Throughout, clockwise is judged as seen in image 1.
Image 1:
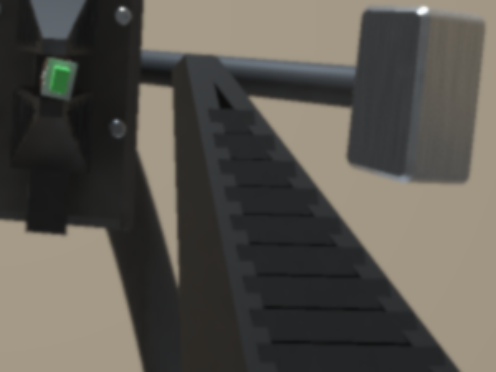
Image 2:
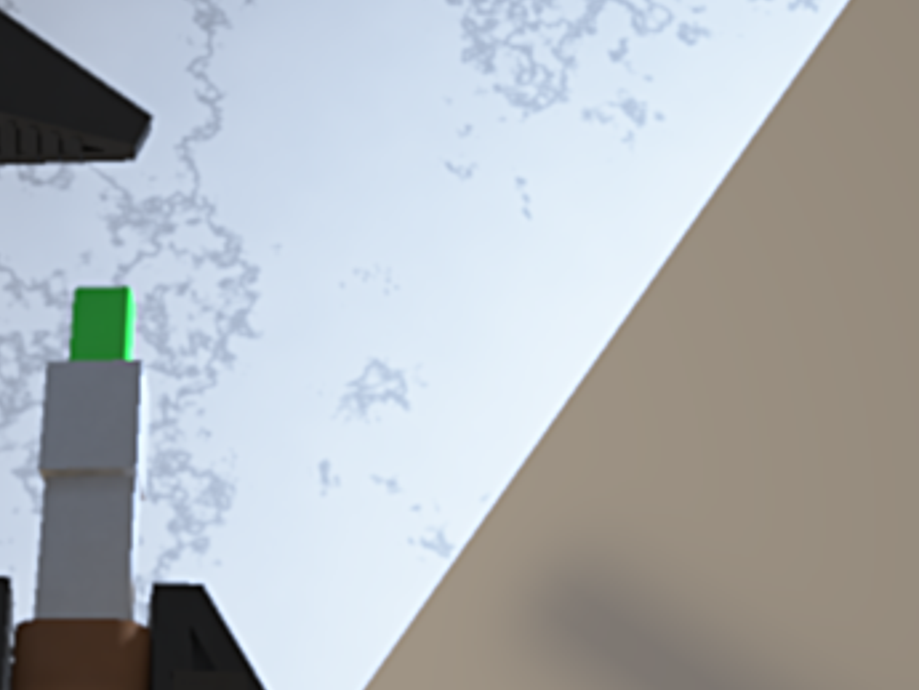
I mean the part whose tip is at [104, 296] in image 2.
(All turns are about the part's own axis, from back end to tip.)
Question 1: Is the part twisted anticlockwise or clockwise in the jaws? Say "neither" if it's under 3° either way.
Clockwise
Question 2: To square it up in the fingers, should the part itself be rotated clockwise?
No
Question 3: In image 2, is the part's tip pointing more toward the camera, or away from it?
Away
